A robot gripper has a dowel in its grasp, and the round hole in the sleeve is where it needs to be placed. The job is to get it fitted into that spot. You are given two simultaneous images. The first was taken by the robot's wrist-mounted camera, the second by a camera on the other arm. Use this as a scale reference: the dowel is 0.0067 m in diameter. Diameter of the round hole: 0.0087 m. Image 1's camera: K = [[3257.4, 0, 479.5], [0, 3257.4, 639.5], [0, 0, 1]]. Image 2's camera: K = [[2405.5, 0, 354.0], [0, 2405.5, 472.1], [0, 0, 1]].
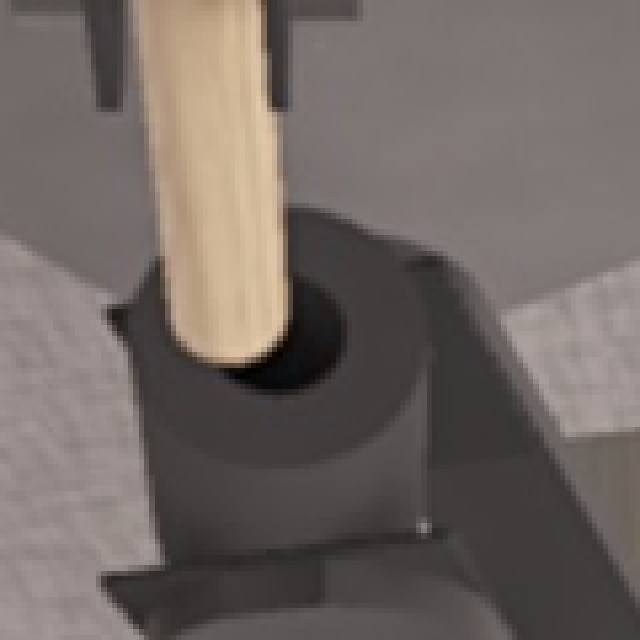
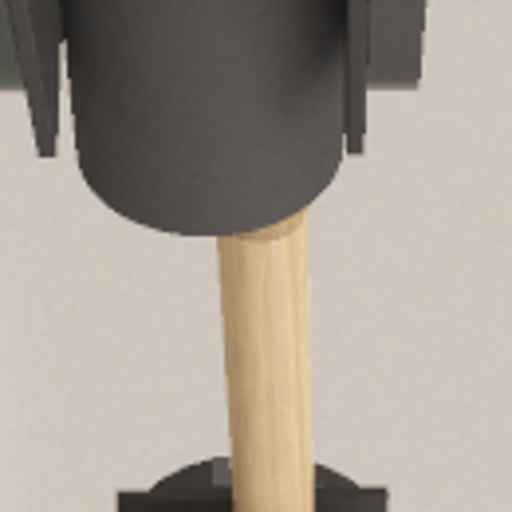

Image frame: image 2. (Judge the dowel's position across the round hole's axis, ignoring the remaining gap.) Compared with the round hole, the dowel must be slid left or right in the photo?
Left
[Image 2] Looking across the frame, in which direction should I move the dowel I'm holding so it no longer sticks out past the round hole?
To the left.
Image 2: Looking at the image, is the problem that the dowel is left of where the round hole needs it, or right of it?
It's right of it.
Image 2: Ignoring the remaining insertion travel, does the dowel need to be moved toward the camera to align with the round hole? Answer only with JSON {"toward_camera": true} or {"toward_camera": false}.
{"toward_camera": true}
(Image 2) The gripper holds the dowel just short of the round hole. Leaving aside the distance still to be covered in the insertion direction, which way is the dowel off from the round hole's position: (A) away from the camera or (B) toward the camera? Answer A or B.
A
